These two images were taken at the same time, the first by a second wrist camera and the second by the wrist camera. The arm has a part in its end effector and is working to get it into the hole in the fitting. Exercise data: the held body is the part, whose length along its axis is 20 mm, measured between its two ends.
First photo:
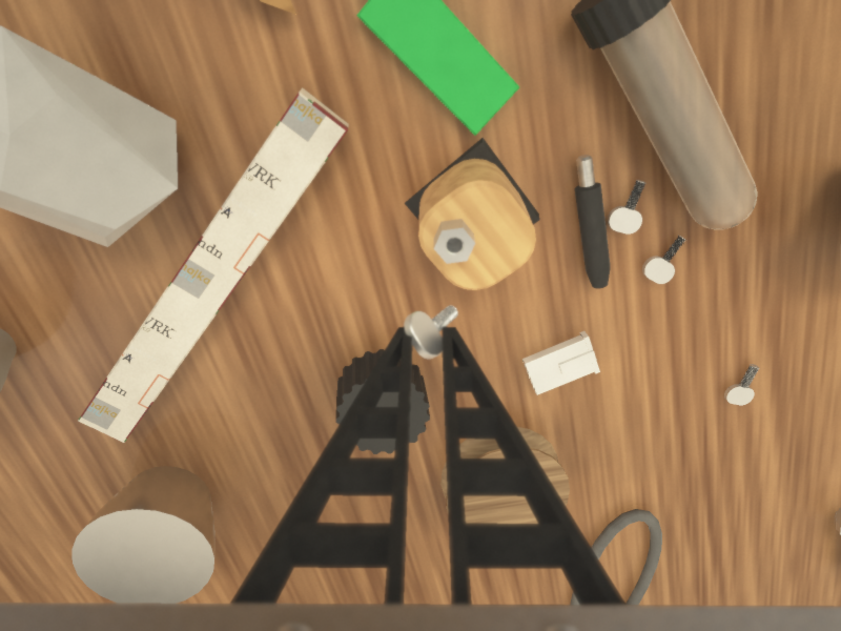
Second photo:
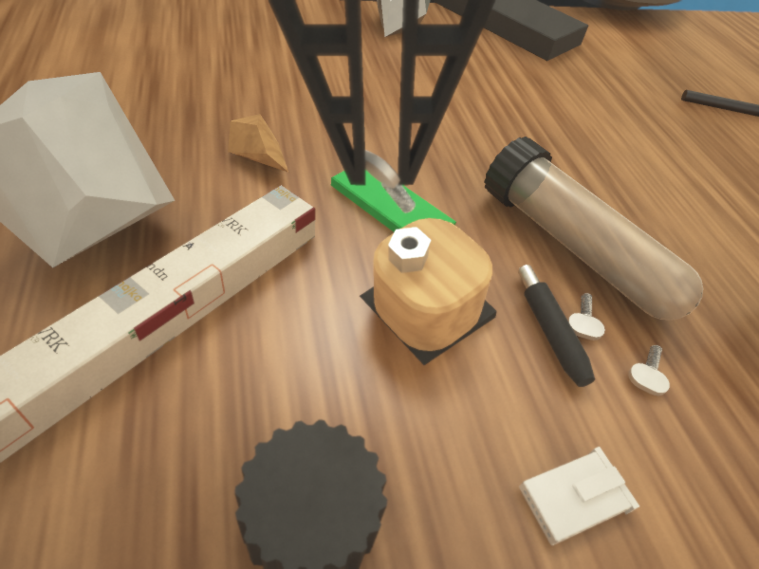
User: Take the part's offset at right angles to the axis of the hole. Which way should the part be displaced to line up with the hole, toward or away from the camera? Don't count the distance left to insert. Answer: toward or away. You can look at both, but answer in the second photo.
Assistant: away

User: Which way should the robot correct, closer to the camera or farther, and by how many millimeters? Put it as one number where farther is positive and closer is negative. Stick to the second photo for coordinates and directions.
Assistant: +8.9 mm

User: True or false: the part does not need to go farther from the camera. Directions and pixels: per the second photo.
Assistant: False

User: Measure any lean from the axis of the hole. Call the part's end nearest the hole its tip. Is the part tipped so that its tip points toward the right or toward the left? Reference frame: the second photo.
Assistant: Its tip points toward the right.

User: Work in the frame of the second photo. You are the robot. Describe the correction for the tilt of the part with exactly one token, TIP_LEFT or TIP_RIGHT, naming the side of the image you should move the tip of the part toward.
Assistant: TIP_LEFT

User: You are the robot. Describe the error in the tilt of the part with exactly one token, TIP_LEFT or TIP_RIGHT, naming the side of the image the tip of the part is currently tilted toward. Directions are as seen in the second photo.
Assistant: TIP_RIGHT

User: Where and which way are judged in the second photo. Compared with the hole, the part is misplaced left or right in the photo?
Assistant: Left

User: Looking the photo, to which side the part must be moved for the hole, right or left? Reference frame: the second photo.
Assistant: Right

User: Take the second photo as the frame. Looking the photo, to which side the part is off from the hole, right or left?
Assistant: Left
